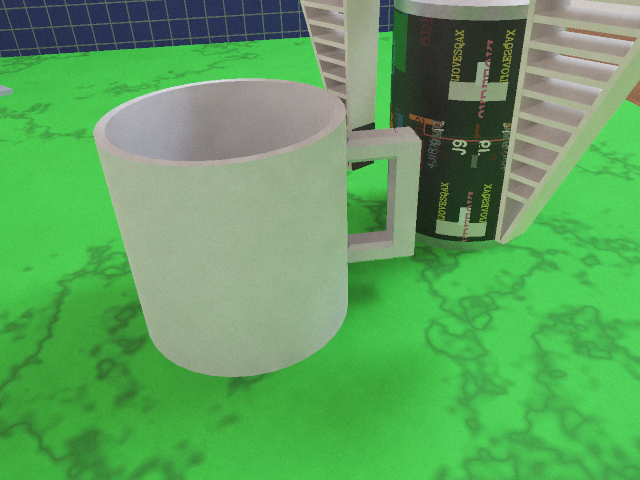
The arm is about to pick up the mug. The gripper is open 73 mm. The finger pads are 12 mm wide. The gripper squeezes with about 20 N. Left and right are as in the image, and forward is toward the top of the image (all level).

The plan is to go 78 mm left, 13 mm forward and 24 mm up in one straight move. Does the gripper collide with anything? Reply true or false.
true
